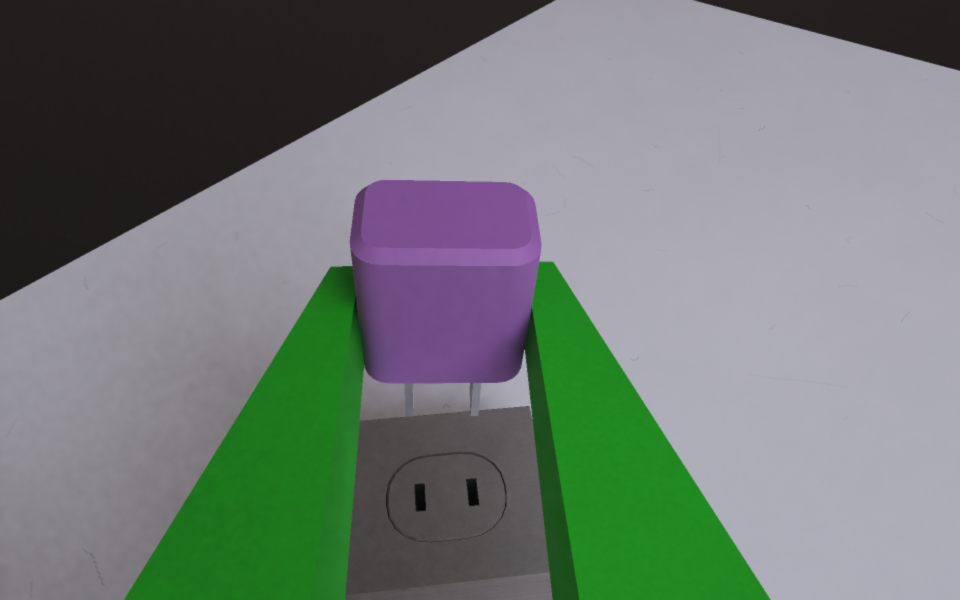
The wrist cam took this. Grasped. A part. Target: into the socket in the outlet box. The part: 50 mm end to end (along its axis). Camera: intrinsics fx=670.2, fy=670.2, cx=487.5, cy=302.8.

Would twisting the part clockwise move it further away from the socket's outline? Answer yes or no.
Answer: Yes

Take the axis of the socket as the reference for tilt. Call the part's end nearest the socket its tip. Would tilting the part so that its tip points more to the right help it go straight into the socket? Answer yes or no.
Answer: yes

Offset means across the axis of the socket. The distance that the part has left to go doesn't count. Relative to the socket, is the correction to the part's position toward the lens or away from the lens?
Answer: Away from the lens

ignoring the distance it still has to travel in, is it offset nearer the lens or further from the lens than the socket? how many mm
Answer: nearer the lens, 1.4 mm

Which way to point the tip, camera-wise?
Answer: Toward the camera.

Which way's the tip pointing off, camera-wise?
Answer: Away from the camera.

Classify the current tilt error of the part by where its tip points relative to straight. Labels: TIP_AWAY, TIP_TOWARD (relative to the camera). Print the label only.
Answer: TIP_AWAY
